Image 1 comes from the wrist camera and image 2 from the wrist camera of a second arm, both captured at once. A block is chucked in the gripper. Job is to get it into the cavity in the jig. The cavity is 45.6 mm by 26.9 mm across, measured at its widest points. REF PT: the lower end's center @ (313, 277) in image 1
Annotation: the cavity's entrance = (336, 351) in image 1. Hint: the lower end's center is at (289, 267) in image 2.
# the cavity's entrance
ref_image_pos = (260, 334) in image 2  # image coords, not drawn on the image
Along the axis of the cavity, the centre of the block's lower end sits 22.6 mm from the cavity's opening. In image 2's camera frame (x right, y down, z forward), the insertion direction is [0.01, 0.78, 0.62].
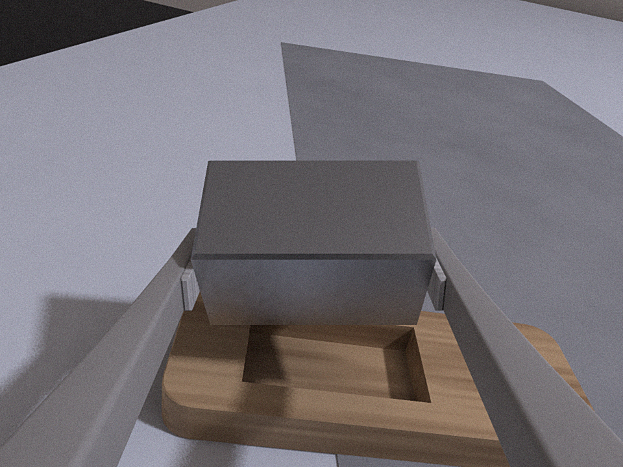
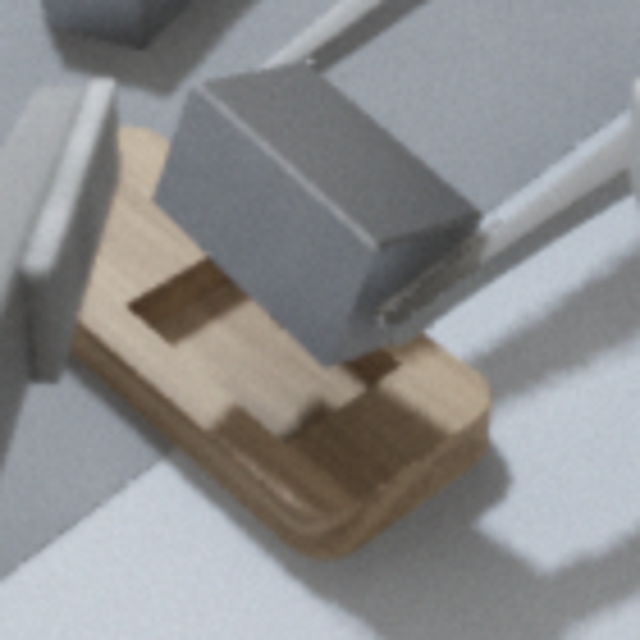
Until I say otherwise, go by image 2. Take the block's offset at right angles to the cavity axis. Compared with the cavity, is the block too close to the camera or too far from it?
Too close
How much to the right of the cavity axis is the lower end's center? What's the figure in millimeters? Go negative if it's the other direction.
5.8
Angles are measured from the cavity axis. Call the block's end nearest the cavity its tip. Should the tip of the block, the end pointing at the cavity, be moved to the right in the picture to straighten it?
Yes
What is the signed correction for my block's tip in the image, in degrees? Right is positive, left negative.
20°
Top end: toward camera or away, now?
away
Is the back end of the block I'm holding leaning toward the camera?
No.
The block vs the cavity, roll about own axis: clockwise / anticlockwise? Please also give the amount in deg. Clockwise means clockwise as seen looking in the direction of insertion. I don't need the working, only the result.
2° anticlockwise
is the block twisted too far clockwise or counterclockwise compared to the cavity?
counterclockwise
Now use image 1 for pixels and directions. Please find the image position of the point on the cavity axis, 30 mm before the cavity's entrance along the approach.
(360, 257)
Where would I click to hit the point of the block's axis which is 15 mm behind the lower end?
(313, 237)
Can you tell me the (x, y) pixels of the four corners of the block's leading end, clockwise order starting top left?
(226, 236), (400, 236), (412, 323), (215, 323)
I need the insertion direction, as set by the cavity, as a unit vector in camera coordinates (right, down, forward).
[-0.16, 0.83, 0.53]
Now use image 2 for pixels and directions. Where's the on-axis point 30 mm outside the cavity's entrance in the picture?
(251, 206)
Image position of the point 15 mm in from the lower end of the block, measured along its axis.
(318, 197)
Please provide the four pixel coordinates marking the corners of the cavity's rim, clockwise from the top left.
(122, 305), (237, 238), (403, 365), (285, 443)
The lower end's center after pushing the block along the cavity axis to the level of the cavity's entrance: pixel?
(294, 363)
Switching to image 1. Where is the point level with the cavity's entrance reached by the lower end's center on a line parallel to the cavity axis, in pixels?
(299, 347)
